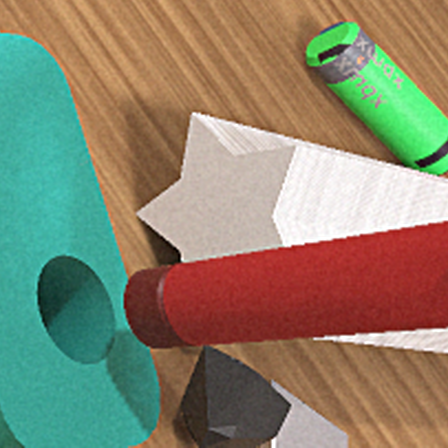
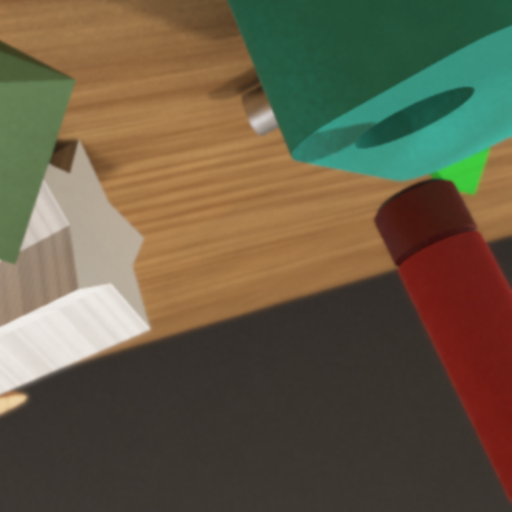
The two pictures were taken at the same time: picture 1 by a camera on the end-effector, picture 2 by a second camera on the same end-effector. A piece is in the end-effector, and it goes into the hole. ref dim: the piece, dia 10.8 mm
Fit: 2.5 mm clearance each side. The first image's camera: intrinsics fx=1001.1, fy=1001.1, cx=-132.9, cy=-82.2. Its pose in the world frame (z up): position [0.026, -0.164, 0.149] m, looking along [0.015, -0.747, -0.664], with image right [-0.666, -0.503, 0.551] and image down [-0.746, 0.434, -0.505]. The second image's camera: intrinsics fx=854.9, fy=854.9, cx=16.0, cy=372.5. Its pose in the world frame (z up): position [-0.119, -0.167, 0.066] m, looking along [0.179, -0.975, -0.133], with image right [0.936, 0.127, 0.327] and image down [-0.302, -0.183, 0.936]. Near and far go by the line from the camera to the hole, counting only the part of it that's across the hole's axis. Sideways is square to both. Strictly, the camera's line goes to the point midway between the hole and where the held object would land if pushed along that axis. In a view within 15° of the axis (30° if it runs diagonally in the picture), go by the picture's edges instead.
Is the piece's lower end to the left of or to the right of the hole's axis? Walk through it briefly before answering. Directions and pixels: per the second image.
Leading end at [410, 197], hole at [413, 119]
Gap along the axis ≈ 10.0 mm
Pushed straight in, it lands at [381, 130]
Its miss has a component of 33.2 px to the left
Scale that way ≈ 8.25 px/mm
Offset = 33.2 / 8.25 = 4.0 mm
So: Left
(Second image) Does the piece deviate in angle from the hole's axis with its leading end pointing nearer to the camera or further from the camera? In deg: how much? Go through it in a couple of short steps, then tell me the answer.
If it were straight, the piece would be seen about 81° from end-on
It's seen about 72° from end-on
Its tail end leans 81 - 72 = 9° nearer to the camera, so its leading end points further from the camera
So: Further, 9°
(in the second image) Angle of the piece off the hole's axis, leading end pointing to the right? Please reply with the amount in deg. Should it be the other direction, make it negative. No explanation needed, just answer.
-3
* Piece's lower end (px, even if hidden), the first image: [147, 309]
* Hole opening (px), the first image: [77, 308]
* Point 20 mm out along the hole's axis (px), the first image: [177, 272]
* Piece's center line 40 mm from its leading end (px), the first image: [396, 280]
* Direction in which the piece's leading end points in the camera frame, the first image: [-0.50, 0.39, 0.78]
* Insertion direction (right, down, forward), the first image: [-0.55, 0.50, 0.66]
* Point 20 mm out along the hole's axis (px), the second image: [471, 253]
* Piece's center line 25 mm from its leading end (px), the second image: [495, 364]
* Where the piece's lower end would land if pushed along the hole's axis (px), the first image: [98, 325]
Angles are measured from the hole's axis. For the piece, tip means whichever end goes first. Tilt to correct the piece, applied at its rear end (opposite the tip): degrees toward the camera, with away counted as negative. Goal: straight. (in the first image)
-6°
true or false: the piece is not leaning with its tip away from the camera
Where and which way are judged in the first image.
false
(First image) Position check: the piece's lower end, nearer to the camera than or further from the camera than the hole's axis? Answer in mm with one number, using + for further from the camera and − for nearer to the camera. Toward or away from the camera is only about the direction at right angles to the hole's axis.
3.1
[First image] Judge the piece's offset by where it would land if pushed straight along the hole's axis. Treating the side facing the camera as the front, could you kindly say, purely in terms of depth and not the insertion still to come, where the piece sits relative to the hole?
Behind it
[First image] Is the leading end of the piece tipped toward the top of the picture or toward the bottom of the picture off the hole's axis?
Up
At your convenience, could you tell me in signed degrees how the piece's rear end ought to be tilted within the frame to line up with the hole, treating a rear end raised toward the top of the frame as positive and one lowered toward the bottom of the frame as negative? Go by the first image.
+8°
